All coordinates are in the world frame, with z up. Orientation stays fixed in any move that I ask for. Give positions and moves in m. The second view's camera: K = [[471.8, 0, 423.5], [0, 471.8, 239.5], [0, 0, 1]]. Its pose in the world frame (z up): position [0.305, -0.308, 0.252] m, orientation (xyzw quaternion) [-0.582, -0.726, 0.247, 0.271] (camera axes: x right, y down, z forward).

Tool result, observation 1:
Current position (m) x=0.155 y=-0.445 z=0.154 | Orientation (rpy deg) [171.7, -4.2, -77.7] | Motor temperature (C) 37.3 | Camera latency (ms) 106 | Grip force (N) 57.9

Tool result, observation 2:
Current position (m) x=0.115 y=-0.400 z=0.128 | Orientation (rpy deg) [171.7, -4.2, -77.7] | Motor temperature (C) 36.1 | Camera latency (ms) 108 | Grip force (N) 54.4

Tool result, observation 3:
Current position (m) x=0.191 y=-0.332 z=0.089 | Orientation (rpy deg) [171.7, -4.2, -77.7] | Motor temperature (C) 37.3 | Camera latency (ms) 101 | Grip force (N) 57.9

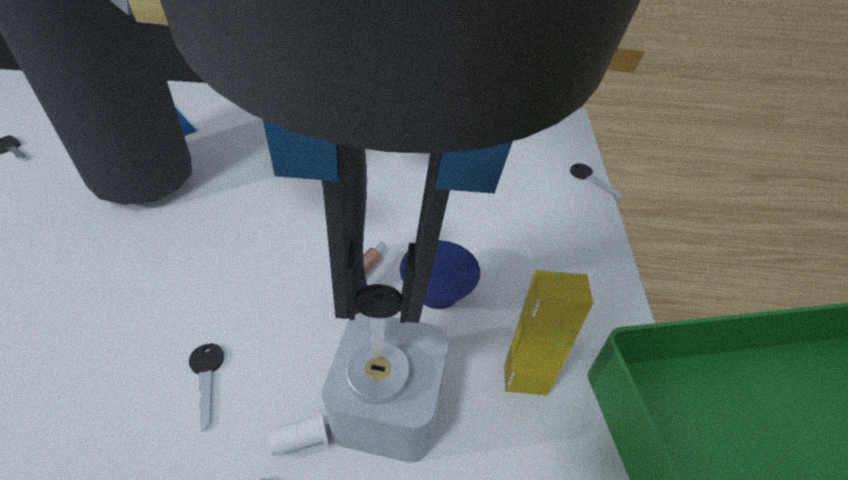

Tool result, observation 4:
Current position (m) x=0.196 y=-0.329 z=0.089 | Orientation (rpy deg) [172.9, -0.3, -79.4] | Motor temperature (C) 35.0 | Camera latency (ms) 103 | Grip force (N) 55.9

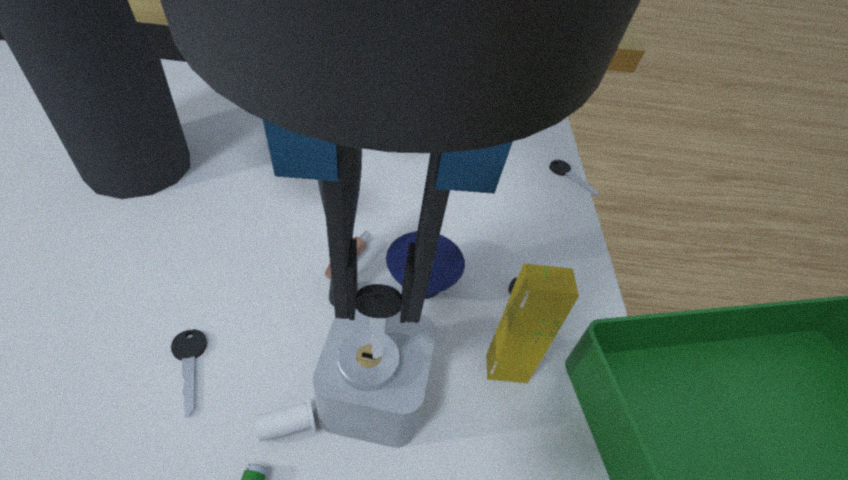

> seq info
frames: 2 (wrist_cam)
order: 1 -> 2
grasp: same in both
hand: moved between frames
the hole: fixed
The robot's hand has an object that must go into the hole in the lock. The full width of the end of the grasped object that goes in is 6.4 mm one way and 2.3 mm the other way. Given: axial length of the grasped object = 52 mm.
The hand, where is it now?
x=0.196 y=-0.329 z=0.089

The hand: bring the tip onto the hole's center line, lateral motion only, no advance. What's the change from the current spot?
x=-0.001 y=-0.003 z=0.000

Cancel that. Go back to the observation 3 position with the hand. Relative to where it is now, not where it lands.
x=-0.005 y=-0.003 z=0.000

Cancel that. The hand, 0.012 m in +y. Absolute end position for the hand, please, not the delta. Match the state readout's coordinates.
x=0.196 y=-0.317 z=0.089
